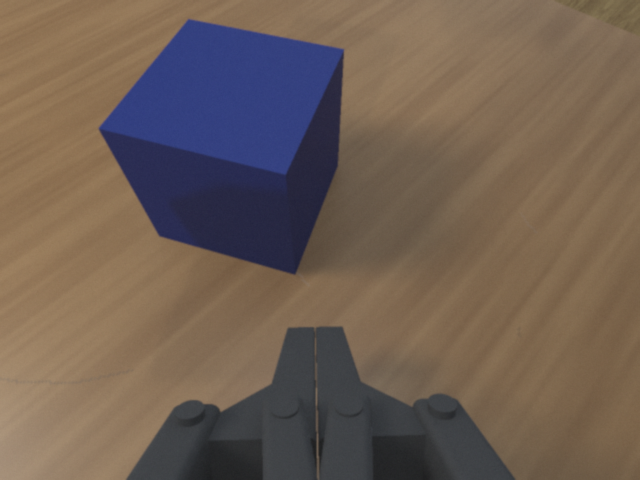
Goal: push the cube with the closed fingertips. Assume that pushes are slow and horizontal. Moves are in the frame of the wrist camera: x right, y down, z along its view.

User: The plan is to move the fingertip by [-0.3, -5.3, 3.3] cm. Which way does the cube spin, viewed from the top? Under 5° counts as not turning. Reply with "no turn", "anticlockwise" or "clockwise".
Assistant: anticlockwise

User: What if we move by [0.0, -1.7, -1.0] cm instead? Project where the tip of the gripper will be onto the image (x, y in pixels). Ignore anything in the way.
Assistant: [315, 289]

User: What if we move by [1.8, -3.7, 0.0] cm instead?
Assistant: [390, 199]

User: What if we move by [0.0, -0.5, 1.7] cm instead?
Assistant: [316, 323]
